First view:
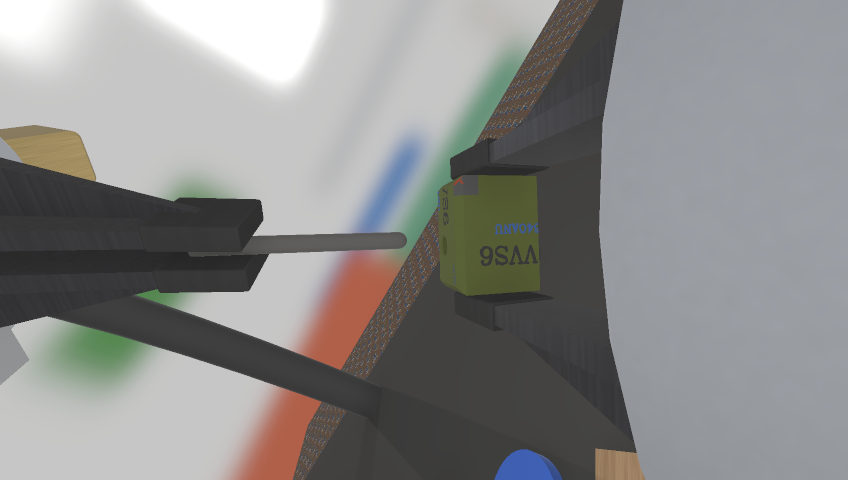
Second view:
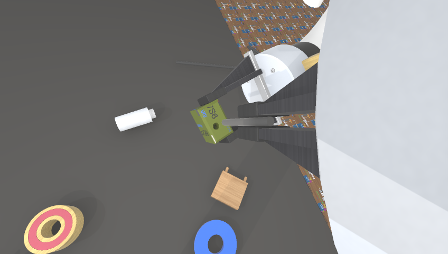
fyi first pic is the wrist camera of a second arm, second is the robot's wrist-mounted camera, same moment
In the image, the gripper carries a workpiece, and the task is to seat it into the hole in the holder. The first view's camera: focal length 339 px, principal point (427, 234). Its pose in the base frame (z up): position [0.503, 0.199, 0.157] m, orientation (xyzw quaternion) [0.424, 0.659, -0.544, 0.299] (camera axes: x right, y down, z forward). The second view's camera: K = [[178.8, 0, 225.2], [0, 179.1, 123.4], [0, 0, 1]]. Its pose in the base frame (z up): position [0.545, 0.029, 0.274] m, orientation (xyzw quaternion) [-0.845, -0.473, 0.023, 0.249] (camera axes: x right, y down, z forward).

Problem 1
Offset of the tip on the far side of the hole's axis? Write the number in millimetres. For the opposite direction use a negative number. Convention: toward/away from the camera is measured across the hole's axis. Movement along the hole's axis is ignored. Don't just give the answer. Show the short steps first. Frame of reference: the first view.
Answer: The first view: tip at (406, 240), hole at (444, 246)
The second view: tip at (223, 122), hole at (216, 126)
Let g be the gap along the axis, d the offset away from the first view's camera, and s the offset downward in the first view
s ≈ -2.4 mm
In the first view it looks 12.1 mm out along the axis: 0.96 g + 0.28 d = 12.1
In the second view it looks 6.1 mm out along the axis: 0.39 g - 0.78 d + 0.48 s = 6.1
Solving: g = 13.4 mm, d = -2.6 mm
Answer: -2.6
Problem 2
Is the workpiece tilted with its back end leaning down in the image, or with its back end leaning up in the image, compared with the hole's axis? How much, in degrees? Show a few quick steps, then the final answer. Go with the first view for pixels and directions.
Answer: Tip at (406, 240)
30 mm back along its center line: (310, 243)
If it were straight, that would be at (310, 243)
The difference has a component of 0.0 px down in the image
At about 3.27 px/mm, that's 0.0 / 3.27 = 0.0 mm
Its back end leans asin(0.0 / 30) = 0° that way
Answer: 0 degrees
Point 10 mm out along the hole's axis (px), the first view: (415, 247)
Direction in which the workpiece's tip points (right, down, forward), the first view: [0.97, -0.03, 0.23]
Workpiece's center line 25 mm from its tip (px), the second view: (237, 122)
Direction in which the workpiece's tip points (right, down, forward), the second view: [-0.44, 0.00, 0.90]
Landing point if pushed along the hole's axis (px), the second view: (217, 122)
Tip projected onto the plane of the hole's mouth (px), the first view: (445, 238)
